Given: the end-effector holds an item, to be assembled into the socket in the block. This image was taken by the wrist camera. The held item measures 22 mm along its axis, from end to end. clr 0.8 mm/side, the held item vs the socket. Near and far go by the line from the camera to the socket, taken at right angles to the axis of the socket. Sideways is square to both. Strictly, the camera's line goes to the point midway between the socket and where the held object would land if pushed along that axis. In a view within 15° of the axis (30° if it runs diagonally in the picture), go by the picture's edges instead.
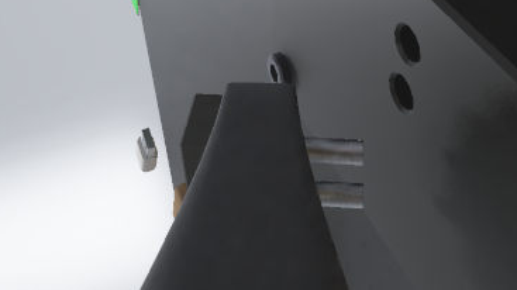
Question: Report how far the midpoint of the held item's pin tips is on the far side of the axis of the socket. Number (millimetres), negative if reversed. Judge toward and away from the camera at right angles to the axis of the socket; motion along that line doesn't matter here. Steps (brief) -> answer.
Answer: Tip at (363,174), socket at (404,69)
Gap along the axis ≈ 6.3 mm
Pushed straight in, it lands at (404,159)
Its miss has a component of 30.8 px away from the camera
Scale that way ≈ 3.45 px/mm
Offset = 30.8 / 3.45 = 8.9 mm
=> 8.9
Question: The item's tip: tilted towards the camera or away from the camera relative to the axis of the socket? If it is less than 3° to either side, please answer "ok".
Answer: Towards
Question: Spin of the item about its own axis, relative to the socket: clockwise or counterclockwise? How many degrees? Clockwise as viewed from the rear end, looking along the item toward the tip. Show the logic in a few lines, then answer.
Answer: Across its tip, its midline runs from (362,183) to (363,165)
Matched to the socket, that would run from (362,184) to (363,165)
So it's rolled about 1° counterclockwise
=> 1° counterclockwise
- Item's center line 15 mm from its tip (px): (248,168)
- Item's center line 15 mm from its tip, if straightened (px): (256,213)
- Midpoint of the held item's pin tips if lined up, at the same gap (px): (360,83)
